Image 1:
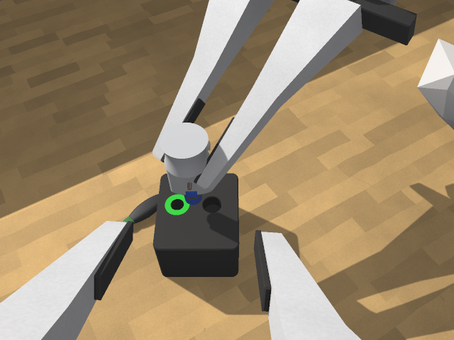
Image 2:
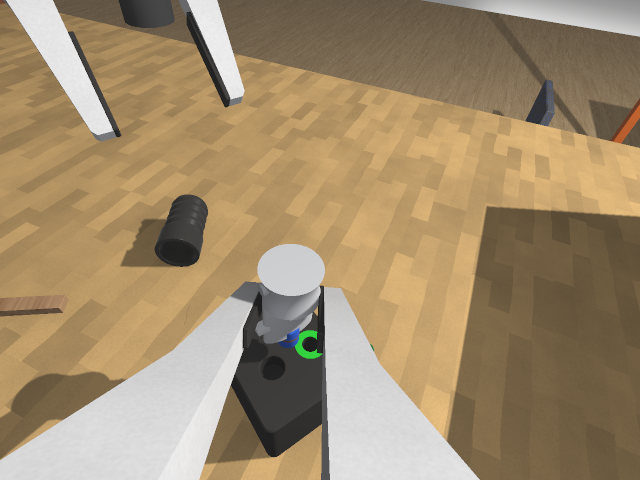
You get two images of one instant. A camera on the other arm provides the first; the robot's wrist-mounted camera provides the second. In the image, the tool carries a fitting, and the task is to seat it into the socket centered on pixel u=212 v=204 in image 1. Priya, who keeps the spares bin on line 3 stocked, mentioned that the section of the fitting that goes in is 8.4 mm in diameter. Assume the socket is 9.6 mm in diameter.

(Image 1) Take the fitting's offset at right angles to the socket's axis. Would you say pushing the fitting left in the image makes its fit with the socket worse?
Yes
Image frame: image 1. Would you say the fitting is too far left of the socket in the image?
Yes
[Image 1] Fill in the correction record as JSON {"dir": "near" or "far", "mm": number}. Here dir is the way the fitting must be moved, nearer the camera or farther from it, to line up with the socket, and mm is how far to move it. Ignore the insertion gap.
{"dir": "far", "mm": 1}
